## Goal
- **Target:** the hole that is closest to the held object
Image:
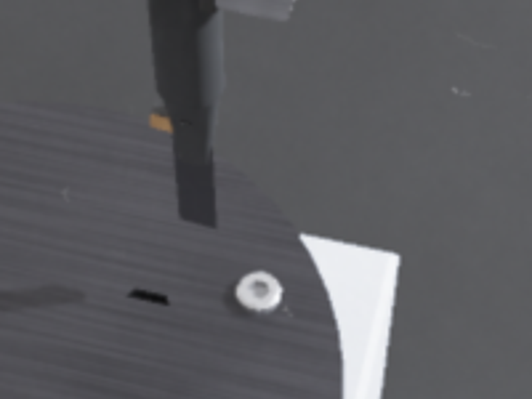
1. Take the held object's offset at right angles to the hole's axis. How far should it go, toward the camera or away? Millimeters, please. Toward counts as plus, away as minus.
+2.4 mm
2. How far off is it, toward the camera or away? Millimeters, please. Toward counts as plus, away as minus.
-2.4 mm
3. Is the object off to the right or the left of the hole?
It's off to the right.
